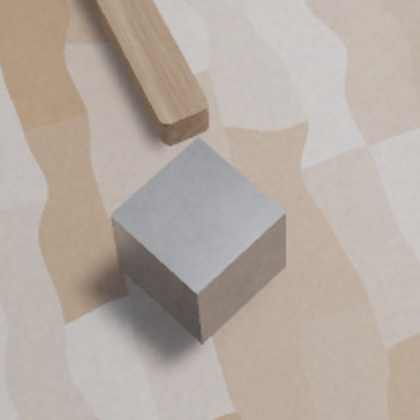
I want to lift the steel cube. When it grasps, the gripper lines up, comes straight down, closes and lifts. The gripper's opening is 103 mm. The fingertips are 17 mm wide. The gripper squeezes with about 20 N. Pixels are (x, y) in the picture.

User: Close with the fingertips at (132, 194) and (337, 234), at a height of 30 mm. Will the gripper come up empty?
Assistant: Yes
